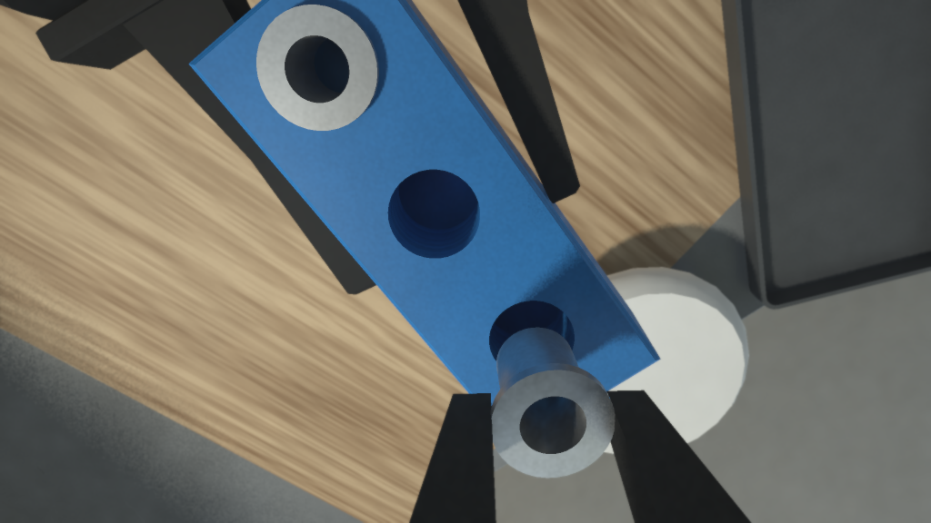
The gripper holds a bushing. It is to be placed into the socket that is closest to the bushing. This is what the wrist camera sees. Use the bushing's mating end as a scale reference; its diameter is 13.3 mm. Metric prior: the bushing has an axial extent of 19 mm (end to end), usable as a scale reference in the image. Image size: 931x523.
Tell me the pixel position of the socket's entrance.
[531, 339]
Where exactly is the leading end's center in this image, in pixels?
[534, 362]
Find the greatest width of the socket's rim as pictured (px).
86
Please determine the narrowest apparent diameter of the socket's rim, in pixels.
76
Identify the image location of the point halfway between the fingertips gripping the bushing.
[547, 403]
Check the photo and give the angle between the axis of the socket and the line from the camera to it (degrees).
27
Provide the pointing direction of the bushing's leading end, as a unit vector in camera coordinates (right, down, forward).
[-0.04, -0.33, 0.94]
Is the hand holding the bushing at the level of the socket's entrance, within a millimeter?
No
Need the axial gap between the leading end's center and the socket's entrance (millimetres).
4.3
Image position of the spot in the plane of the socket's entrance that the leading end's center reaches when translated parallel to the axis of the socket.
[532, 350]
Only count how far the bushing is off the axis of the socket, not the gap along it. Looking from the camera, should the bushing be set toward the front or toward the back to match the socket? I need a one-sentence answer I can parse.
It should be set toward the front.
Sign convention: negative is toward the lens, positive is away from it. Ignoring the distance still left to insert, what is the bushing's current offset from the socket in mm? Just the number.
2.2
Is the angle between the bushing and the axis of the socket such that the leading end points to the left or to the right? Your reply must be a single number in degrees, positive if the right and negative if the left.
-2
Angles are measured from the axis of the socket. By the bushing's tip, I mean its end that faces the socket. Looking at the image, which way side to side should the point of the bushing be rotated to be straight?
Right
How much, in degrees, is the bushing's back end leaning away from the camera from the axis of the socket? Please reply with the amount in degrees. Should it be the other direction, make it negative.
0
